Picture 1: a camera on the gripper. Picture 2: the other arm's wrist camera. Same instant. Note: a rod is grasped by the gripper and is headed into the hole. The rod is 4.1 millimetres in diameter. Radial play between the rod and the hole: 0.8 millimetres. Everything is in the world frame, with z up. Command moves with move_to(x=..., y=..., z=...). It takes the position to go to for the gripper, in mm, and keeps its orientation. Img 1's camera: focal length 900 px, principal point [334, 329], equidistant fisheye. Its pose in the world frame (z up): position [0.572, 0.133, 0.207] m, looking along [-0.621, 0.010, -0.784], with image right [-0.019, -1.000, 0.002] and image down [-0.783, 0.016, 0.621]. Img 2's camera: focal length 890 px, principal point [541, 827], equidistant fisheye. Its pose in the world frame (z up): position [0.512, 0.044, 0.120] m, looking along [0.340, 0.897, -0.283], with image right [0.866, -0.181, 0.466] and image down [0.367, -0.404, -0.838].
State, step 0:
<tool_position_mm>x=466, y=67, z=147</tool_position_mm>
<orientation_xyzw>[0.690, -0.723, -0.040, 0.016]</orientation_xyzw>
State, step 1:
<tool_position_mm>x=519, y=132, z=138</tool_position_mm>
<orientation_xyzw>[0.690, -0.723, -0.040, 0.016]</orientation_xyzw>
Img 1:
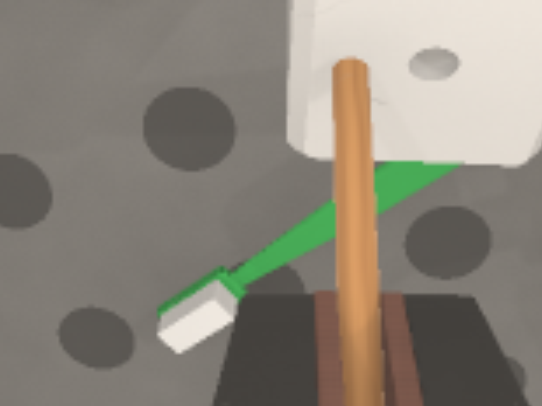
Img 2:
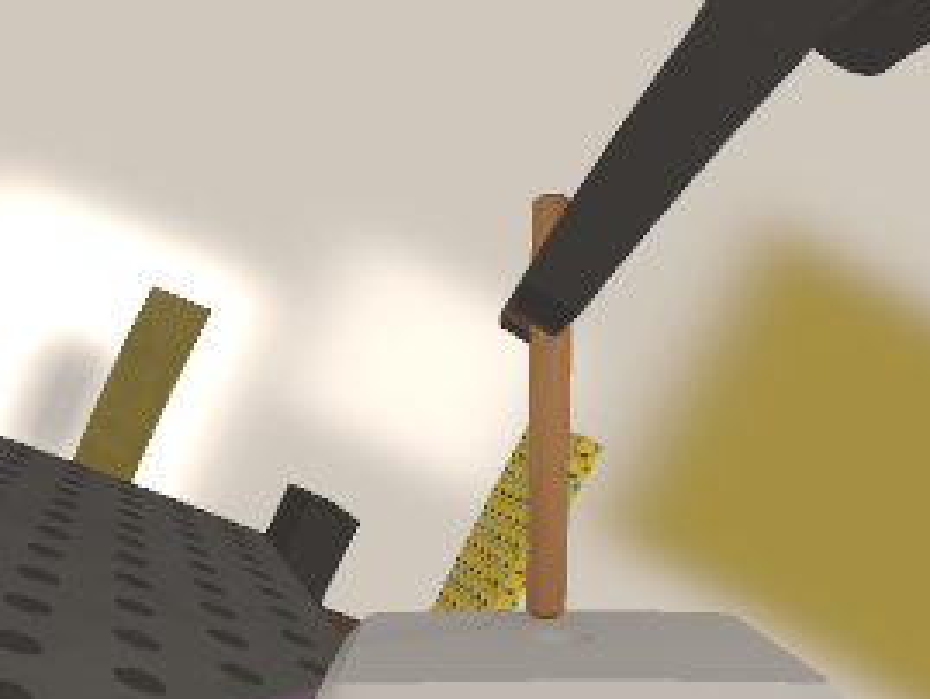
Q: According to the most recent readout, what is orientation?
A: [0.690, -0.723, -0.040, 0.016]
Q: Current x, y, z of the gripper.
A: x=519, y=132, z=138
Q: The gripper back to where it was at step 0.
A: move_to(x=466, y=67, z=147)
